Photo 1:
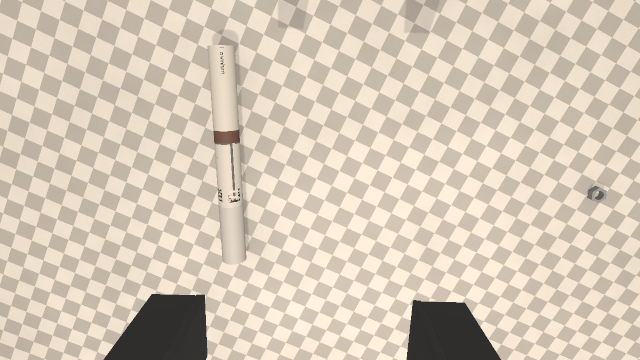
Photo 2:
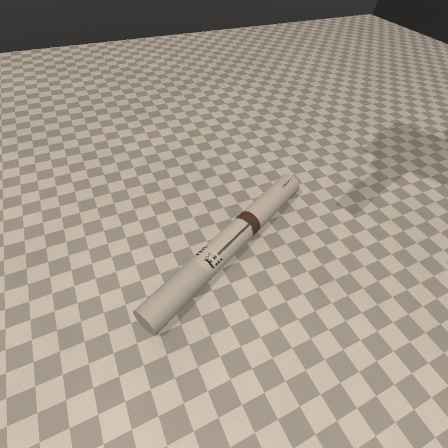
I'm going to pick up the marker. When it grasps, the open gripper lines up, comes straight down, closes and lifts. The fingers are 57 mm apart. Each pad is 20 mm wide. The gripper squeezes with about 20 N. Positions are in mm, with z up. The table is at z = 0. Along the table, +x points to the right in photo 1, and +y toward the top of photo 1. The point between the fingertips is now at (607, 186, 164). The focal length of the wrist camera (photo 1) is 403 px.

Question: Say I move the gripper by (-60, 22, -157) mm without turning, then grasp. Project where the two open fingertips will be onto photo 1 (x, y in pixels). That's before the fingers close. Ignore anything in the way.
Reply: (175, 146) and (264, 149)

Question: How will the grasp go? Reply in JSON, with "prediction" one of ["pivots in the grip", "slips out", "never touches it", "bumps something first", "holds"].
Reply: {"prediction": "holds"}
